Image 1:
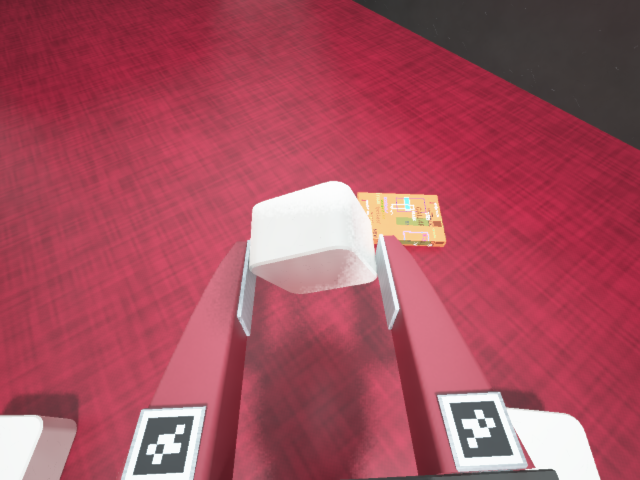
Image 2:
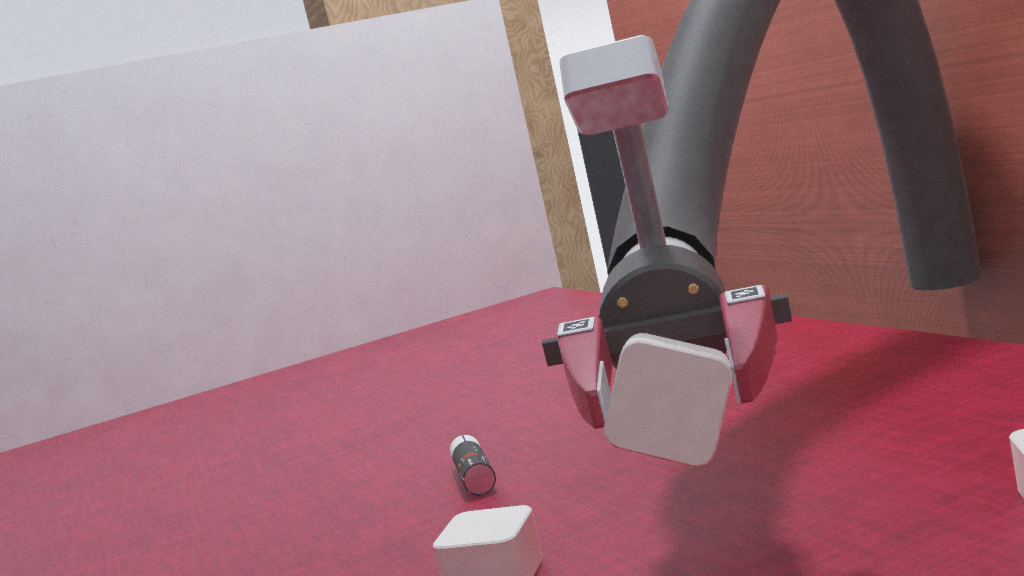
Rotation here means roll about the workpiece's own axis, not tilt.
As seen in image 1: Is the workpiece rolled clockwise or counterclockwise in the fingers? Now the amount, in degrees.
Counterclockwise, 24°
